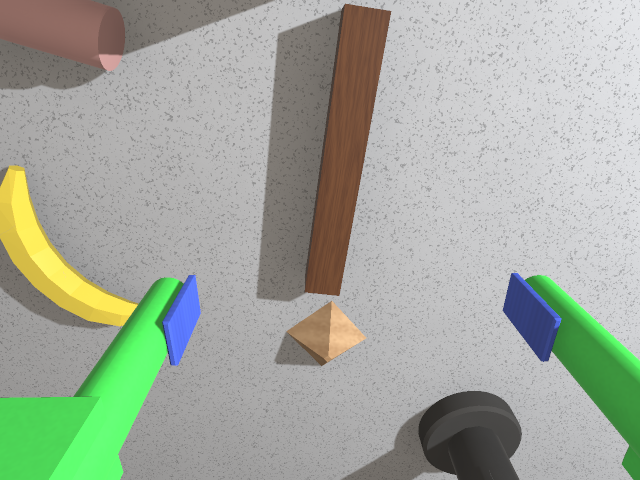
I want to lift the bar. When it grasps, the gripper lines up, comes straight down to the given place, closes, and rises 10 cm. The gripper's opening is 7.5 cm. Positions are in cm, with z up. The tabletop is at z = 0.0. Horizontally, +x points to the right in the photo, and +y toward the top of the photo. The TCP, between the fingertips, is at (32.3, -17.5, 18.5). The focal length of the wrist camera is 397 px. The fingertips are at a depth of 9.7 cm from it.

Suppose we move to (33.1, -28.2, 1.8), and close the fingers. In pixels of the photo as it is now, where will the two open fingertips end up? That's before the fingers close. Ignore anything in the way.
(285, 296) and (387, 295)

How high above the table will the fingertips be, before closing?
1.8 cm

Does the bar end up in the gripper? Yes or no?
No
